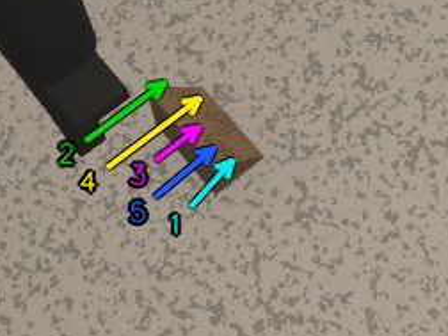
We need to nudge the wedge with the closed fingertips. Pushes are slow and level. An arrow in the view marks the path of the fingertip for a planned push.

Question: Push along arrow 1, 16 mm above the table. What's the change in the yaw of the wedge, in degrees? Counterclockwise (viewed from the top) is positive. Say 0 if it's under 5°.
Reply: 36
